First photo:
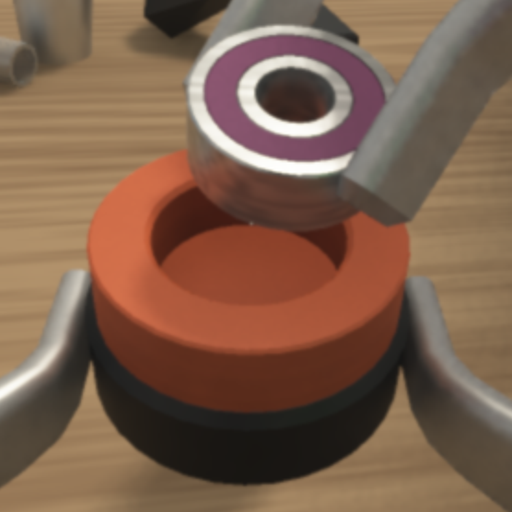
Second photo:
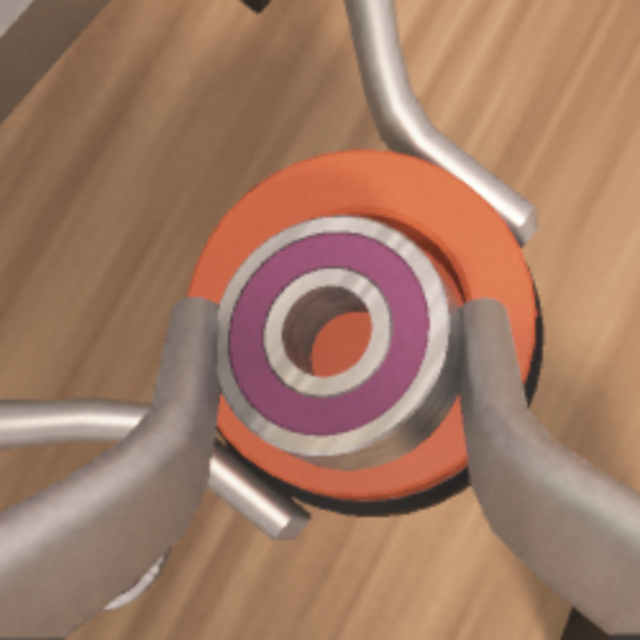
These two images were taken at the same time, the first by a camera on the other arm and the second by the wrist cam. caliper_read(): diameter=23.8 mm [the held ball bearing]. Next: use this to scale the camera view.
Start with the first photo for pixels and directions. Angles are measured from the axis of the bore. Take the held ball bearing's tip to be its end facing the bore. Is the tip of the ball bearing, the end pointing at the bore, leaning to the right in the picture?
No
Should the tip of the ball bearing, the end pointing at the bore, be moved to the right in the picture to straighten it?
Yes
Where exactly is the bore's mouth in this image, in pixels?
[249, 231]
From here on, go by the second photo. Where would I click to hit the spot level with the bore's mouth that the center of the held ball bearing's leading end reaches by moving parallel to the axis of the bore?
[361, 367]
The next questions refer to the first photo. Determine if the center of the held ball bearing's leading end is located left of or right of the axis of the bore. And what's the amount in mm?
Right, 4.2 mm
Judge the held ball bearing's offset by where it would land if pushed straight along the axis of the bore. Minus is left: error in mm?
4.2 mm
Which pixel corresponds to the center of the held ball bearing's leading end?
[287, 151]
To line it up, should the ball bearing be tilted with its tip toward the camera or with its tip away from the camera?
Tilt it 11° with its tip toward the camera.
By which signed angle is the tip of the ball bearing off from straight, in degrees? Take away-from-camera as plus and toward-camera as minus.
+11°
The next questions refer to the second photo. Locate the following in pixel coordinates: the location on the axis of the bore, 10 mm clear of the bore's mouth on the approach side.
[349, 297]
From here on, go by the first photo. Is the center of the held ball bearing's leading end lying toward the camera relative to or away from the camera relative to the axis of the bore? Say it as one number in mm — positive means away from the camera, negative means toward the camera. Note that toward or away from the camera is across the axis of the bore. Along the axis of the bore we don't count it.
4.0
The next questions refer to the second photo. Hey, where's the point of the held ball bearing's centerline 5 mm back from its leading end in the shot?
[339, 341]
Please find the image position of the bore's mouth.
[358, 316]
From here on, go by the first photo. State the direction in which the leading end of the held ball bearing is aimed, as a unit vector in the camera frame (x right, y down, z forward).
[-0.08, 0.59, 0.81]
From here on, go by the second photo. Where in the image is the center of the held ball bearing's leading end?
[353, 354]
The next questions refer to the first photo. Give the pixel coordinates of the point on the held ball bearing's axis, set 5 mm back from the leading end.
[291, 121]
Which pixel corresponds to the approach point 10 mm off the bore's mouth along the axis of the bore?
[250, 164]
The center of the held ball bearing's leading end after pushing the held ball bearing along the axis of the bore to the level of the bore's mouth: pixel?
[283, 211]
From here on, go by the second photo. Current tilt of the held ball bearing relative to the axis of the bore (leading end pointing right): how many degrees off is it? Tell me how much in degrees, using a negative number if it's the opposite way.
11
